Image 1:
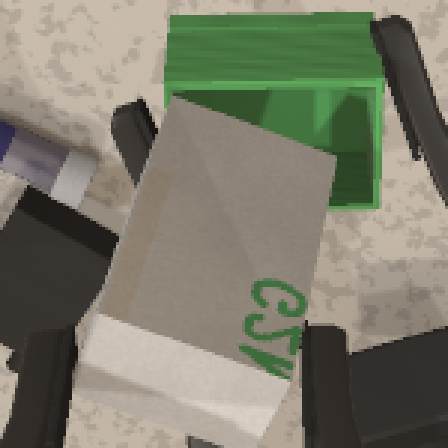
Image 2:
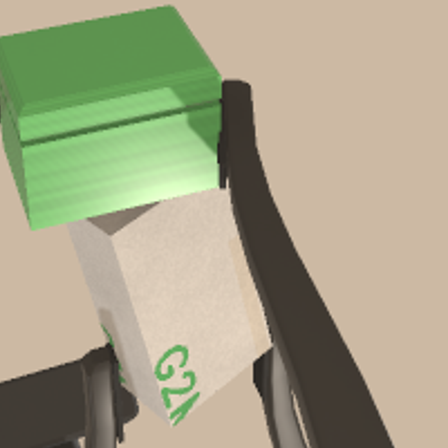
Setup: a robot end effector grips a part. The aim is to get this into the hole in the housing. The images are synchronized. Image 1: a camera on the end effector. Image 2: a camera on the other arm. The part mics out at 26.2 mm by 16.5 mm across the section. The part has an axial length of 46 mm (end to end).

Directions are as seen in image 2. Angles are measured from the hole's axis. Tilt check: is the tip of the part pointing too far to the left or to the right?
left

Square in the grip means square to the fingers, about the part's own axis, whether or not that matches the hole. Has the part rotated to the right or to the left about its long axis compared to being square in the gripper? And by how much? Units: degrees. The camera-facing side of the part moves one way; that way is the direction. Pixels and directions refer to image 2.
20.0° right

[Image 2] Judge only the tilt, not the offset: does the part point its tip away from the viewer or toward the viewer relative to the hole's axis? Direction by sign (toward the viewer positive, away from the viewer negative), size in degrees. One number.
-4.4

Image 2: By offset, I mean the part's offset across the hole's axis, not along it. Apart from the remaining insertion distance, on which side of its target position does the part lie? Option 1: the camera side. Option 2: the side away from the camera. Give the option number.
2

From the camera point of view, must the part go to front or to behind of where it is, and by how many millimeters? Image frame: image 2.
To front, 0.9 mm

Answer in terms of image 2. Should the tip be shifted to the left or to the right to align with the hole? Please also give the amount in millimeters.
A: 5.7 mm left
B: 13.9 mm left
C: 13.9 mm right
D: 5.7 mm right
A

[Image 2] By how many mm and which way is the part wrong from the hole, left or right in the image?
5.7 mm right

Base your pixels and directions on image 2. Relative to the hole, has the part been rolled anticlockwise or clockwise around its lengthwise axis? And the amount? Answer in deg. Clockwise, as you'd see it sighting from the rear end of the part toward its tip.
20.6° clockwise

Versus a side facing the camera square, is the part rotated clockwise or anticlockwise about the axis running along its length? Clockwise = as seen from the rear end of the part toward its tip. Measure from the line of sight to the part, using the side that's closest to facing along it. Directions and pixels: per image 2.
Clockwise
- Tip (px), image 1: [238, 165]
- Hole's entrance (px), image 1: [275, 149]
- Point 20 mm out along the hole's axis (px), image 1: [277, 220]
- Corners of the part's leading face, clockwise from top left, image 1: [172, 94], [337, 157], [300, 231], [142, 173]
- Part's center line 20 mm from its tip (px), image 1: [214, 252]
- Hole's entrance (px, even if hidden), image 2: [109, 168]
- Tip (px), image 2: [141, 179]
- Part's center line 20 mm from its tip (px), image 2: [167, 264]
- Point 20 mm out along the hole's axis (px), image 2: [114, 252]
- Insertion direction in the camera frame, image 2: [-0.02, -0.85, -0.52]
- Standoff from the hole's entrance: 3.7 mm
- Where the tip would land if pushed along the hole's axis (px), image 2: [141, 163]
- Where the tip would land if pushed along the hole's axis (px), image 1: [238, 153]

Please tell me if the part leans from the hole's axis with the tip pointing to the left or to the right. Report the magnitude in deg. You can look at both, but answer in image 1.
9.9° right

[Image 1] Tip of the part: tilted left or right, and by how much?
Right by 9.9°
